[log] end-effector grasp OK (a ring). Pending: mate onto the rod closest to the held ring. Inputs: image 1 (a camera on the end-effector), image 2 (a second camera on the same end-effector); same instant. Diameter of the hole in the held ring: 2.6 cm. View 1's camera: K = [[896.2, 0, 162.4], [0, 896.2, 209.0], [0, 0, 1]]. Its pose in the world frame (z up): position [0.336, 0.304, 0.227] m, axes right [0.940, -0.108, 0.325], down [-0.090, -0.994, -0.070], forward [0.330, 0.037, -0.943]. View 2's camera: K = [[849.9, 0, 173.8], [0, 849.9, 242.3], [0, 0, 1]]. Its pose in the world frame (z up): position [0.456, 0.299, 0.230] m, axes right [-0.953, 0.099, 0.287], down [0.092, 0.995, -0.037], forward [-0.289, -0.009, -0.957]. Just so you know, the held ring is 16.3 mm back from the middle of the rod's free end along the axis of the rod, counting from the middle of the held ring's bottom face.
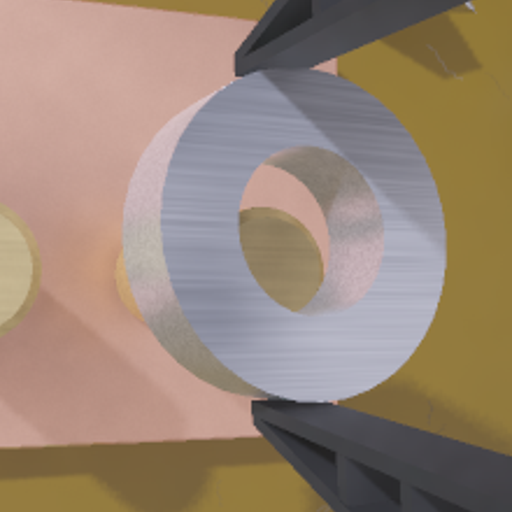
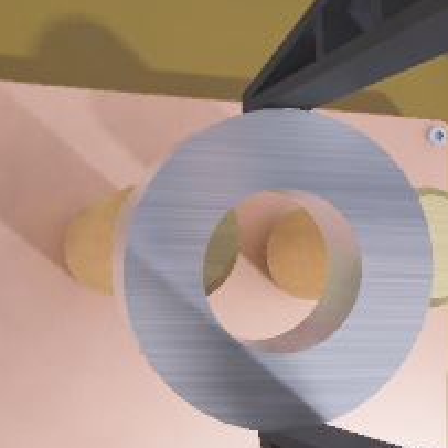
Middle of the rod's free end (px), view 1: (268, 274)
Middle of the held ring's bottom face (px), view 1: (264, 241)
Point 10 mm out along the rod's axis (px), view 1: (293, 274)
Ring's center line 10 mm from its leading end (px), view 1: (297, 233)
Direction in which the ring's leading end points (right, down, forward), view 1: [-0.41, 0.15, 0.90]
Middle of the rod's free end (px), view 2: (181, 236)
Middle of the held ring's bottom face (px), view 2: (257, 265)
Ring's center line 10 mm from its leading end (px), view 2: (274, 269)
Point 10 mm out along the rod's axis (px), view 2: (198, 234)
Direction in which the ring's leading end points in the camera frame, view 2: [-0.19, -0.04, 0.98]
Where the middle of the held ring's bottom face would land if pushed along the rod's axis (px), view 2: (224, 266)
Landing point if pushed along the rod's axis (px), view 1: (225, 244)
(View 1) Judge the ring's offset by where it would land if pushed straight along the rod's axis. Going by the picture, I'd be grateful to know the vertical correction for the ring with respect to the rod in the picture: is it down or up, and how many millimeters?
Down, 5.8 mm
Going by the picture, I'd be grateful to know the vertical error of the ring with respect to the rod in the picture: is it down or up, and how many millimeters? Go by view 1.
Up, 5.8 mm
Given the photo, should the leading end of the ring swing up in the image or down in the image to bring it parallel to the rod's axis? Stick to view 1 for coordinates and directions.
Up
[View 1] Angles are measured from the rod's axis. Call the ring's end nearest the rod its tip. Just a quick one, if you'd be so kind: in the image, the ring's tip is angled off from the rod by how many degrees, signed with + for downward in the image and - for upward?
+4°
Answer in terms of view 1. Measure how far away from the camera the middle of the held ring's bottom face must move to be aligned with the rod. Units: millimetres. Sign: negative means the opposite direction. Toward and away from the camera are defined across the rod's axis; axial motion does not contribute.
8.4
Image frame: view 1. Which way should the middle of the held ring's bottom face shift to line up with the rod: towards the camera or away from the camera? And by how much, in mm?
Away, 8.4 mm
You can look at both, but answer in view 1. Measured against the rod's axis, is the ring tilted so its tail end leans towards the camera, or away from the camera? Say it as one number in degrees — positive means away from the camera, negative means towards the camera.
6
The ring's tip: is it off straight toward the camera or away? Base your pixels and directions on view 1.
Toward, by 6°.
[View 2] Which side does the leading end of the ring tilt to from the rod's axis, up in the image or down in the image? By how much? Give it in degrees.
Up, 4°
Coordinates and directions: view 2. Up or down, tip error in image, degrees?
Up 4°
